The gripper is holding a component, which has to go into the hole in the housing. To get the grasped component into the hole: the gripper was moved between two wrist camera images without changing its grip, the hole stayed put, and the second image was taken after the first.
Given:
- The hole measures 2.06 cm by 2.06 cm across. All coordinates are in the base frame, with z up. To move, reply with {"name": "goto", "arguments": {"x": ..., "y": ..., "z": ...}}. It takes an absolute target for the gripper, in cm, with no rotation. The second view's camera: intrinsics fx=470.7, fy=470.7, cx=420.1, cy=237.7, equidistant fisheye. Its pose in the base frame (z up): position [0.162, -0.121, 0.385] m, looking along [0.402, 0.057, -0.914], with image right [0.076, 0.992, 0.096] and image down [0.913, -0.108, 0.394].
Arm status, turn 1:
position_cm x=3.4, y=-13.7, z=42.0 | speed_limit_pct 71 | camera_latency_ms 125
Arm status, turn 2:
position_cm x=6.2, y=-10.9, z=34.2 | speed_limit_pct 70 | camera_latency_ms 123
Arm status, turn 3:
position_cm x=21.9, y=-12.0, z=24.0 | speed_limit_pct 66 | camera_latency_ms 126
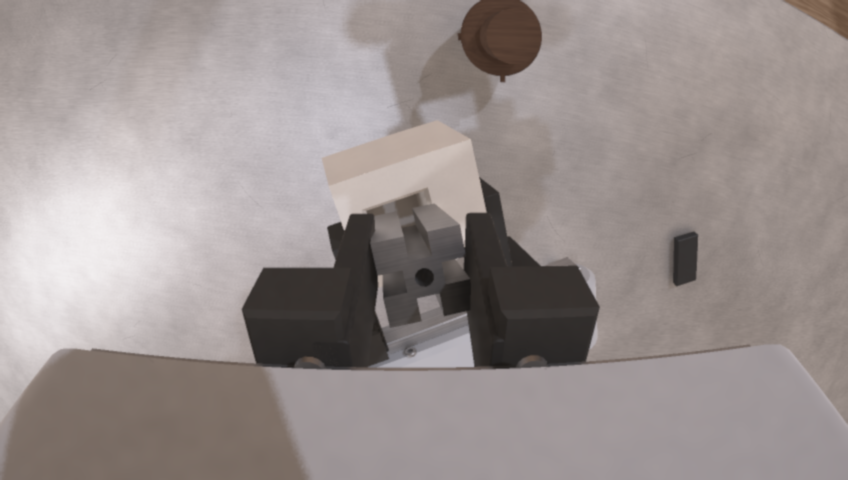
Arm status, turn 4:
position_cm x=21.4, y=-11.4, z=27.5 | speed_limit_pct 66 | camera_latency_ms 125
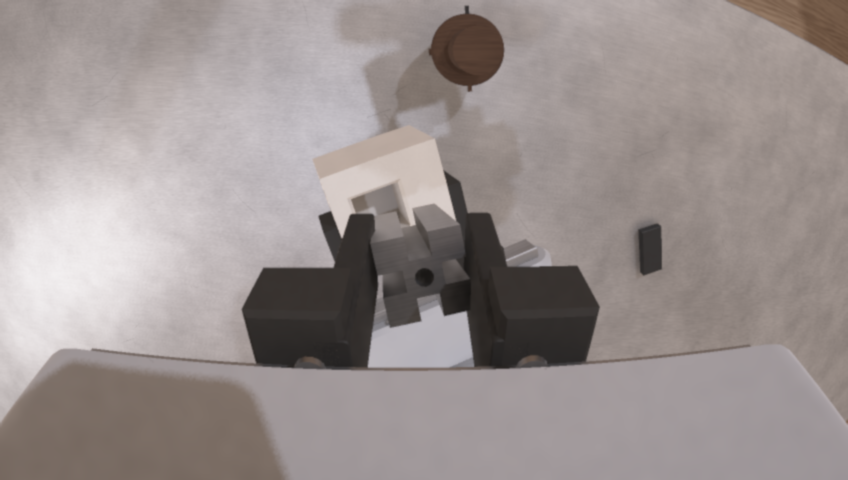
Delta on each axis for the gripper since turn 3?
x=-0.5, y=0.6, z=3.5
